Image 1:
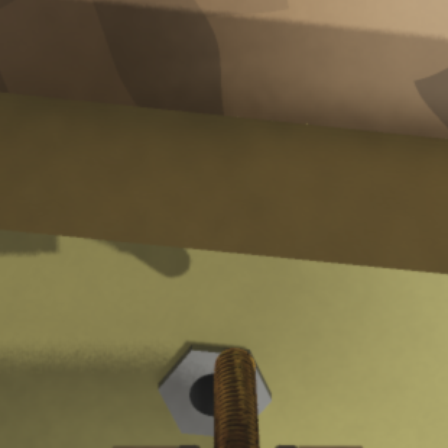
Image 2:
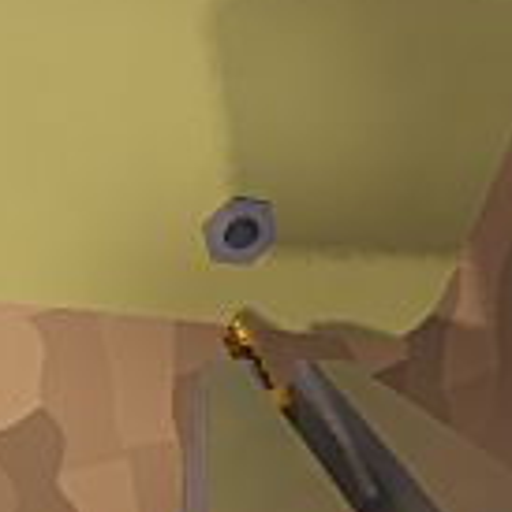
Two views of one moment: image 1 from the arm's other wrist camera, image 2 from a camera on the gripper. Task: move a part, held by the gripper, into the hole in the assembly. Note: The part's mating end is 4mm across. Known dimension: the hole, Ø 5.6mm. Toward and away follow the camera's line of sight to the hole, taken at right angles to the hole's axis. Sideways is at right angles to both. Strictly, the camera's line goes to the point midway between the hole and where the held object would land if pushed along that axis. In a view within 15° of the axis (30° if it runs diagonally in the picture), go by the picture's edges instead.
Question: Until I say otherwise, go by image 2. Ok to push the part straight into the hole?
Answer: No. Shift the part 7.9 mm to the right and 7.6 mm nearer to the camera. Then slide it straight in.
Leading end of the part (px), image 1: (234, 364)
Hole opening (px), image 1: (215, 395)
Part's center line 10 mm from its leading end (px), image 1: (236, 436)
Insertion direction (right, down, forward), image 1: [0.00, -0.32, 0.95]
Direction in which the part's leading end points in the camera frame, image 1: [0.00, -0.32, 0.95]
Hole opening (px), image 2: (242, 233)
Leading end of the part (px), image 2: (234, 331)
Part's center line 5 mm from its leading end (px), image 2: (244, 352)
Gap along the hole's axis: 9.4 mm
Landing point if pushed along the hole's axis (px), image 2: (215, 294)
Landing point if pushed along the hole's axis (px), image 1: (233, 308)
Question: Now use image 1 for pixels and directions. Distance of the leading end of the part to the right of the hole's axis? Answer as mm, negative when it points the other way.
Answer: 2.0
